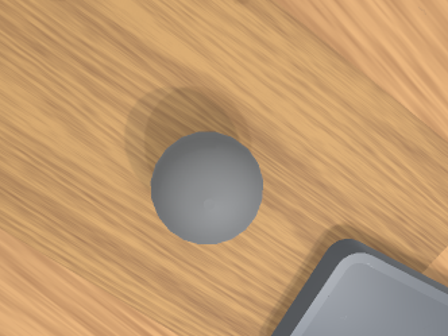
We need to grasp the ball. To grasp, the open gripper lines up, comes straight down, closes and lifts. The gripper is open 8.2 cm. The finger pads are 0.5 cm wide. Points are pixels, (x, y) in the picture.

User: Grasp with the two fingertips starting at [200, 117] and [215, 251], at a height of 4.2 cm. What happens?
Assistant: It's held firmly, and lifts cleanly.
